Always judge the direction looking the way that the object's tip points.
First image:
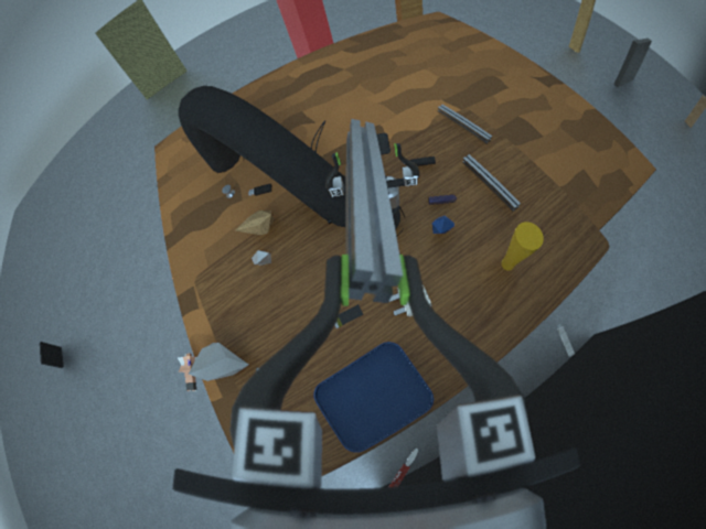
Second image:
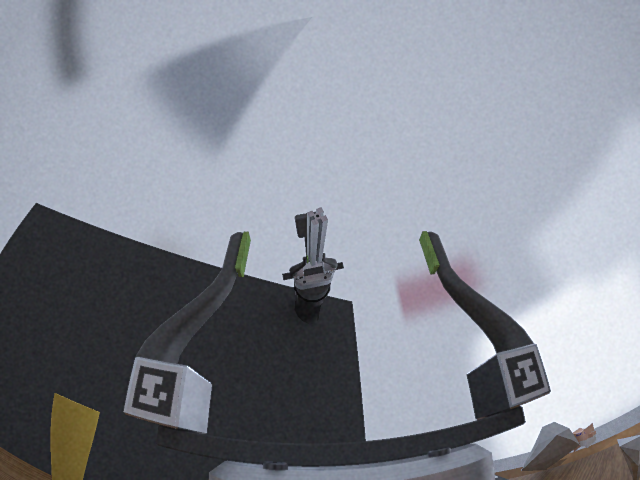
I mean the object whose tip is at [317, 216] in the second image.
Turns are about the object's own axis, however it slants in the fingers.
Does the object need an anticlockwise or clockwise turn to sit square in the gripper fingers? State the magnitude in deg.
anticlockwise, 12 degrees
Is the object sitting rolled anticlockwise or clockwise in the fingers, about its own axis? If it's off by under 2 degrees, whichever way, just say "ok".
clockwise
